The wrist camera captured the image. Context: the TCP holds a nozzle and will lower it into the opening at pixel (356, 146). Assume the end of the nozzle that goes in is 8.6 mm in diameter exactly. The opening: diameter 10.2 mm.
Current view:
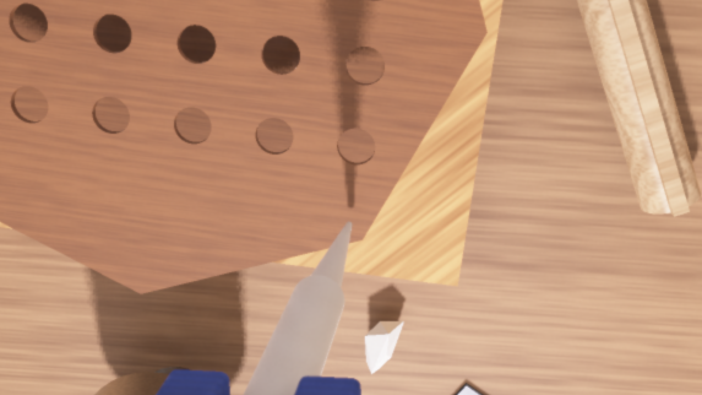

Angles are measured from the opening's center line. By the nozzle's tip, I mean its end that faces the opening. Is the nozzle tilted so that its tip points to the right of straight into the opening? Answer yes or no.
yes
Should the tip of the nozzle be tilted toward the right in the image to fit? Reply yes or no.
no
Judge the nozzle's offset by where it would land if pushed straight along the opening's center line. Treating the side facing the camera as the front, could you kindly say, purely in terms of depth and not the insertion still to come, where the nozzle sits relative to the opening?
Behind it
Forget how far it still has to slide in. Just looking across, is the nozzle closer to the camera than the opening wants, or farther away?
farther away
